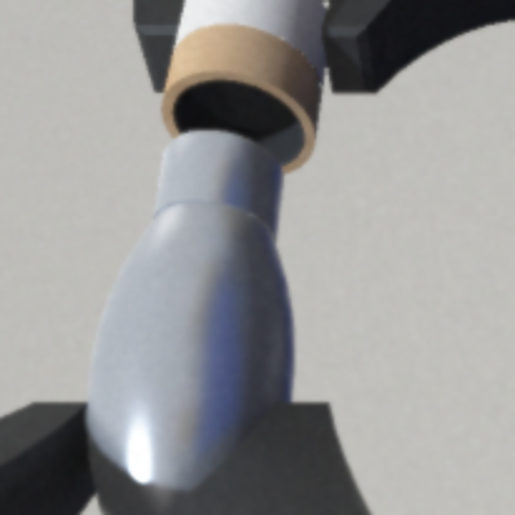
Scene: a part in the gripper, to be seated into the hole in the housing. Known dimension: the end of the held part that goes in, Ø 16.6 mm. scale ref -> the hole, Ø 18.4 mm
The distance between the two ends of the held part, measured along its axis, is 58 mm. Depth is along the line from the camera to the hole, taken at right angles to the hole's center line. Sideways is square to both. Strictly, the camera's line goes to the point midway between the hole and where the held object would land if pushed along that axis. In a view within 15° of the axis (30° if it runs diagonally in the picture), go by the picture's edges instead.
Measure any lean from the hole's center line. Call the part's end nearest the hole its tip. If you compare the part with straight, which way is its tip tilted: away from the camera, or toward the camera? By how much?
Toward the camera, 6 degrees
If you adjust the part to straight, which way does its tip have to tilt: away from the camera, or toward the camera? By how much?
Away from the camera, 6 degrees
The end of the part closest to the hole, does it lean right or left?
It leans left.
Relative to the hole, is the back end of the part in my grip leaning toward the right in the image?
Yes
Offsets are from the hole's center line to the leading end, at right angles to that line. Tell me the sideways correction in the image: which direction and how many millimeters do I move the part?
Right, 1.0 mm
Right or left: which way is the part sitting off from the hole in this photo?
left
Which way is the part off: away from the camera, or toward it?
toward
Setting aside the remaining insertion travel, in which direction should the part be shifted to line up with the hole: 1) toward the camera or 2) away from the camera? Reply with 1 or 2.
2
